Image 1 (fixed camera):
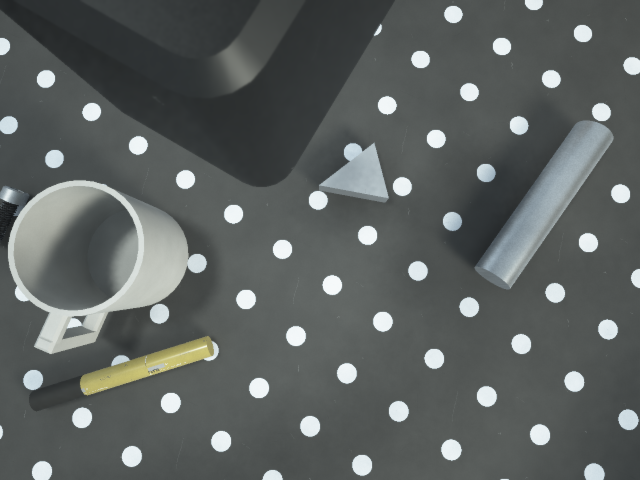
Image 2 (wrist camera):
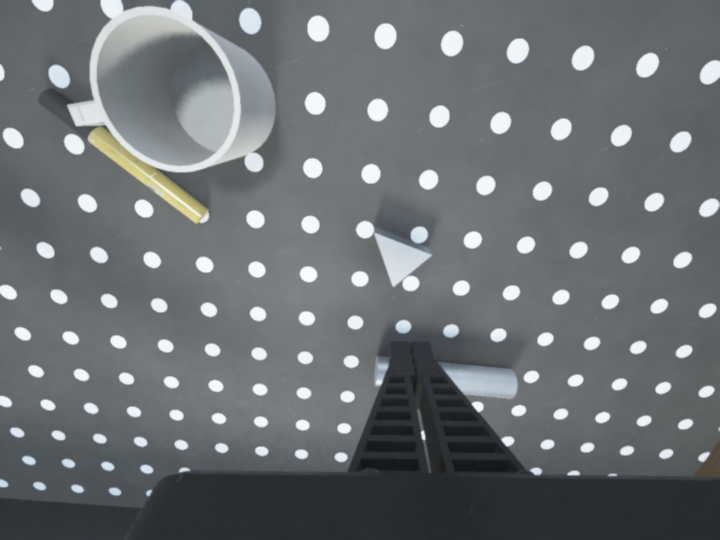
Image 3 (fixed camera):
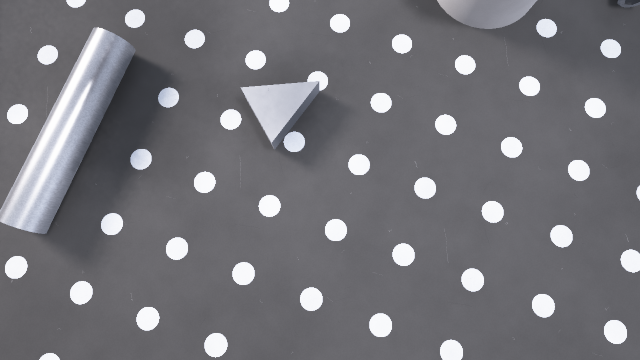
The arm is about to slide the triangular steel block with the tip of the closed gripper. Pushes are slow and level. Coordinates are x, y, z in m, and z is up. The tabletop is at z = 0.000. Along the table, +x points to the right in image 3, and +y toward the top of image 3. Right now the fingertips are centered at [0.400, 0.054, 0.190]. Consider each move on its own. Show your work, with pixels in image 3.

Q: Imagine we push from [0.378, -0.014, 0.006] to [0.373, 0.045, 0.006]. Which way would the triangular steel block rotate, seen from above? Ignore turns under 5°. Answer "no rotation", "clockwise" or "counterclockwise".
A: Center of mass: [278, 108]
Path: [284, 193] to [278, 112]
The line of the push goes through the center of mass.
The fingertip meets that side 49° from head-on, so it slides along it, and the force ends up left of the center of mass.
That turns it clockwise.
Answer: clockwise

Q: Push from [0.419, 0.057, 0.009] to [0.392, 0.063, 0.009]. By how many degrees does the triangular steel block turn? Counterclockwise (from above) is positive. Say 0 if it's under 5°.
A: Center of mass: [278, 108]
Path: [342, 95] to [304, 88]
Looking along the push, its line passes 0.019 m right of the center of mass.
Pushing on the right turns it counterclockwise.
Answer: 27

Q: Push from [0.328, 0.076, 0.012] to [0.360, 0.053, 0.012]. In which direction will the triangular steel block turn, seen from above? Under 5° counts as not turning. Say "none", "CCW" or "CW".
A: Center of mass: [278, 108]
Path: [216, 69] to [259, 99]
Looking along the push, its line passes 0.003 m right of the center of mass.
The fingertip meets that side 32° from head-on, so it slides along it, and the force ends up right of the center of mass.
That turns it counterclockwise.
Answer: CCW

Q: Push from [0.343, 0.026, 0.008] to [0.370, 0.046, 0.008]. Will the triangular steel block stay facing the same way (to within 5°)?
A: Center of mass: [278, 108]
Path: [235, 138] to [274, 111]
The line of the push goes through the center of mass.
That leaves almost no lever to turn it.
Answer: Yes.

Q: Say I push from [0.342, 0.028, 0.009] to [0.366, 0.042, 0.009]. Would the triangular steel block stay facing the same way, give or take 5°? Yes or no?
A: Center of mass: [278, 108]
Path: [234, 134] to [268, 115]
Looking along the push, its line passes 0.001 m right of the center of mass.
That leaves almost no lever to turn it.
Answer: Yes
